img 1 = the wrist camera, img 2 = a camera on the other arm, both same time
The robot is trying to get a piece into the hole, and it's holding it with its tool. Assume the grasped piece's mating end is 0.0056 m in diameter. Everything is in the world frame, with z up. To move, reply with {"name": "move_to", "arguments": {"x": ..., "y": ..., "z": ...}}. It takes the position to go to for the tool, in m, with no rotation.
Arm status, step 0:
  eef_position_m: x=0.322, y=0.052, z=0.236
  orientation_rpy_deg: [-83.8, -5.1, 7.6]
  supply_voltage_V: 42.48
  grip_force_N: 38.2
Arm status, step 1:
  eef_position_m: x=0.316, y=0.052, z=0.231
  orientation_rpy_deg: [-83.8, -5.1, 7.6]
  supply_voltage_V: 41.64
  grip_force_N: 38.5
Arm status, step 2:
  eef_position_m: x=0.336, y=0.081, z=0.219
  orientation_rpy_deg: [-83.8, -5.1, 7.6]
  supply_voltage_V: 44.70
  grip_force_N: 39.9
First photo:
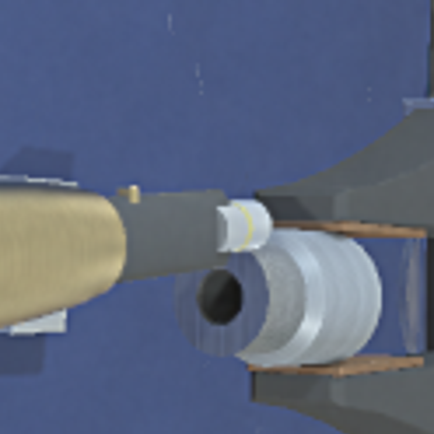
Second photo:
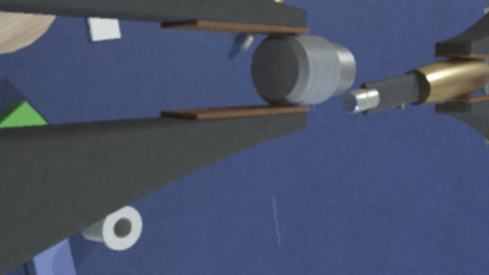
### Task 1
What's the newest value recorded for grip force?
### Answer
39.9 N
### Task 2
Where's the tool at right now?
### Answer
x=0.336, y=0.081, z=0.219
